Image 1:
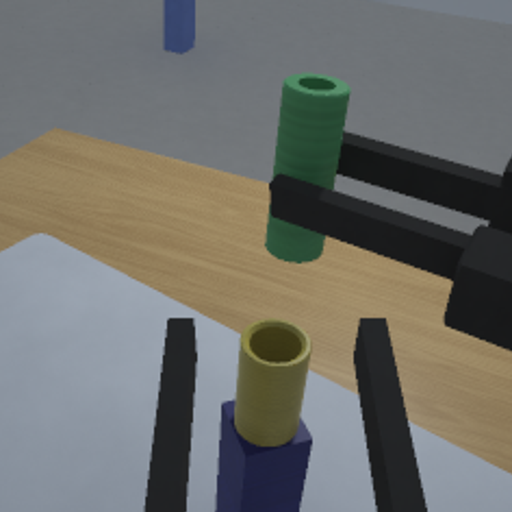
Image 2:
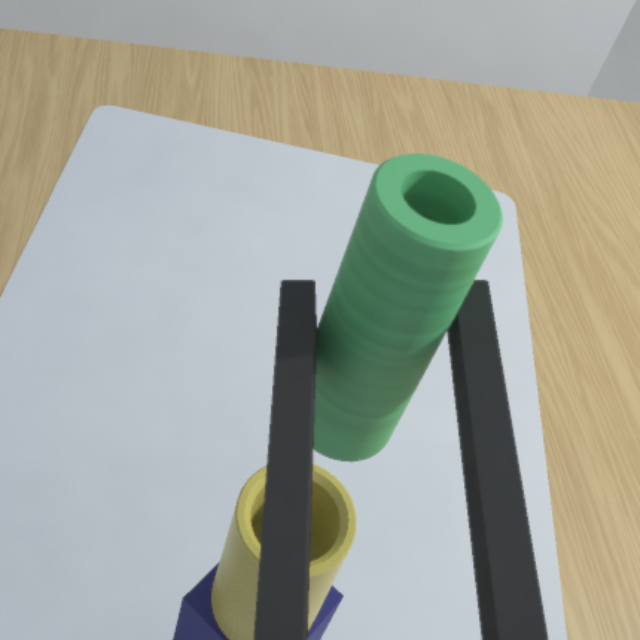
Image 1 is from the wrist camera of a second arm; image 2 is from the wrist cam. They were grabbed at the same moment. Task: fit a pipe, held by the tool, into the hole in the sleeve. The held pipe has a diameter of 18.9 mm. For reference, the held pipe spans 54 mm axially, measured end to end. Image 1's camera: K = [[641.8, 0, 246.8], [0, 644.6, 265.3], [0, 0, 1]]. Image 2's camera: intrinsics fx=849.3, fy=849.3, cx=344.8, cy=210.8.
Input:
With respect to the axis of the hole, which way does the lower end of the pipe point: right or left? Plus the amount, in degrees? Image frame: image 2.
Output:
1° left

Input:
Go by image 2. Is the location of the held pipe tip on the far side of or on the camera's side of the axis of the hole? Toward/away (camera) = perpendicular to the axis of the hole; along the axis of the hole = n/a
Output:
Camera's side

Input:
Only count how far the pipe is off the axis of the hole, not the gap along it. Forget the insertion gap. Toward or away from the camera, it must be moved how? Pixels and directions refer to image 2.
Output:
Away from the camera
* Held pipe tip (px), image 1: (293, 246)
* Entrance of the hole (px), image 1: (276, 341)
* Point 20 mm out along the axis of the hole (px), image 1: (281, 298)
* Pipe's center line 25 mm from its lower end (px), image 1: (303, 177)
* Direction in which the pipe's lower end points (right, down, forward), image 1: [-0.08, 0.82, 0.57]
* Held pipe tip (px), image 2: (342, 413)
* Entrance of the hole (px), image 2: (297, 514)
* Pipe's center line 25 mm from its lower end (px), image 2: (380, 326)
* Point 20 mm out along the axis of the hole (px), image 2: (316, 466)
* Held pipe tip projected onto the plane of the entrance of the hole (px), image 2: (298, 524)
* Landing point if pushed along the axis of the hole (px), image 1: (281, 343)
